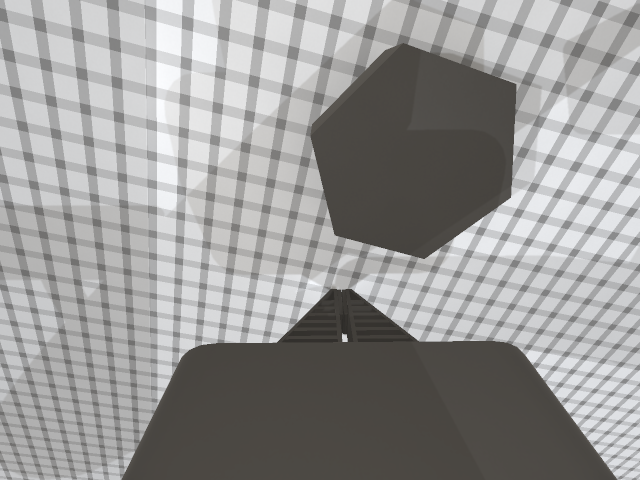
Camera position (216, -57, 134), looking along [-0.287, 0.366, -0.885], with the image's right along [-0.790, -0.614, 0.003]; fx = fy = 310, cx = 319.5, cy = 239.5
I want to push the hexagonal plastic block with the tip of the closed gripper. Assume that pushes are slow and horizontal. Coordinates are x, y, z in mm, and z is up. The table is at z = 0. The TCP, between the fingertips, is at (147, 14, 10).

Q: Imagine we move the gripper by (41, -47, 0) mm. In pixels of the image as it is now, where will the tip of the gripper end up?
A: (337, 177)

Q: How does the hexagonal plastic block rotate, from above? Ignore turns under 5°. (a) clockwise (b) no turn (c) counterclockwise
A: a
